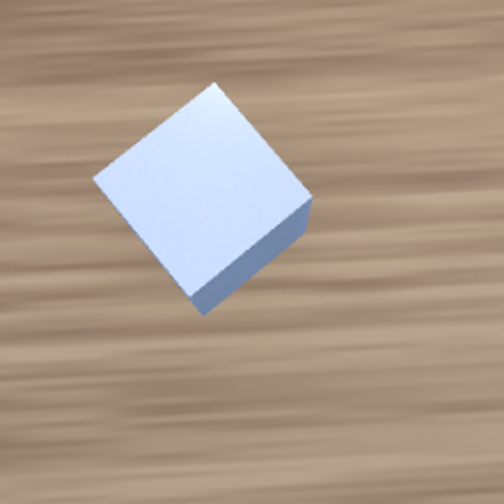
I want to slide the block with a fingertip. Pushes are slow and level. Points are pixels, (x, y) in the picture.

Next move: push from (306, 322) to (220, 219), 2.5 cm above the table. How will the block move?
It slides along with almost no turn.
